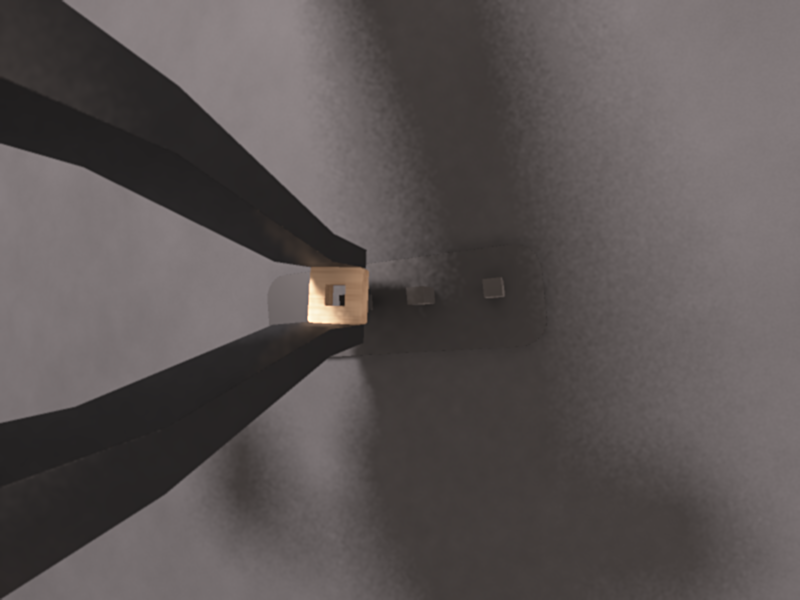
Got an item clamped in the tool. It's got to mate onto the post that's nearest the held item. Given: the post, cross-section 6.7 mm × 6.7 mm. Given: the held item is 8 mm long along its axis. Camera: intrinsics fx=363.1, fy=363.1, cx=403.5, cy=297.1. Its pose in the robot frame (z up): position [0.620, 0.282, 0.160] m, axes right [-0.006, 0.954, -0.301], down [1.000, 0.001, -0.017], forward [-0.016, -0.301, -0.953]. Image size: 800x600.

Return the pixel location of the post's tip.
(346, 302)
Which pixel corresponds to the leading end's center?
(342, 295)
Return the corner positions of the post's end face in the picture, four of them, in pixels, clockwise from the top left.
(338, 295), (353, 293), (354, 309), (340, 311)
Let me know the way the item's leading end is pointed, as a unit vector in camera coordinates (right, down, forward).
[0.23, 0.03, 0.97]
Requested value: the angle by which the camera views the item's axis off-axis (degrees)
22.7 deg
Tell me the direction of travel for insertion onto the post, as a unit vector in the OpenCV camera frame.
[0.30, 0.02, 0.95]
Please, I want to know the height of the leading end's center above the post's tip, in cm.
0.4 cm
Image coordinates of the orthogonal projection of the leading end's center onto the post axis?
(342, 302)
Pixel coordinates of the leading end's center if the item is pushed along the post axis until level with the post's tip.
(347, 296)
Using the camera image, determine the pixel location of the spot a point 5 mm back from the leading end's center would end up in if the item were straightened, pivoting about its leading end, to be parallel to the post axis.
(336, 295)
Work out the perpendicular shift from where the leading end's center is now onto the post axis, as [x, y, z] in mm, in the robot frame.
[2.6, -0.1, 0.0]
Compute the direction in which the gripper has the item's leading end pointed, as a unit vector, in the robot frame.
[0.01, -0.08, -1.00]
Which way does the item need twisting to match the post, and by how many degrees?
Counterclockwise, 7.5°
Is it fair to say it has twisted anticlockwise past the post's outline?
No
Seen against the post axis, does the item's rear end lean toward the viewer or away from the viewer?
Toward
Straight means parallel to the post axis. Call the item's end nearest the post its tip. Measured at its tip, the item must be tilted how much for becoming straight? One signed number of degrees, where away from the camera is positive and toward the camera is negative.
-4.4°
